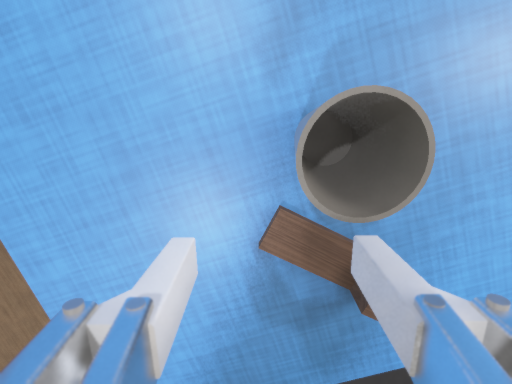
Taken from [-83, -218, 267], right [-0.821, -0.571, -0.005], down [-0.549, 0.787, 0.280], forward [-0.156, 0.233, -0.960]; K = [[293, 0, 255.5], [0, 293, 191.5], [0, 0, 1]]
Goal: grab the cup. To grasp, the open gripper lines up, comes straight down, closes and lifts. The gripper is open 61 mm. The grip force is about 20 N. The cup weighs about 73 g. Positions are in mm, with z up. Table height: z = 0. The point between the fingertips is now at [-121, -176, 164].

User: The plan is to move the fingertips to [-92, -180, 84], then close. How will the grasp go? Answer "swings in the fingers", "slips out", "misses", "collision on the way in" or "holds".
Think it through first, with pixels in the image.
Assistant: Open fingertips: [186, 167] and [282, 166]
Their height above the table: 84 mm
Way in: a finger hits the cup at [295, 167].
Answer: collision on the way in

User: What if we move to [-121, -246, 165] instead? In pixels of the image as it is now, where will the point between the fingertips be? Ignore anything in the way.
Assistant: [398, 102]

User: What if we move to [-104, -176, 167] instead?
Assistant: [237, 236]

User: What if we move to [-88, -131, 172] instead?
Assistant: [137, 309]

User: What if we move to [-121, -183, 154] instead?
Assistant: [282, 232]
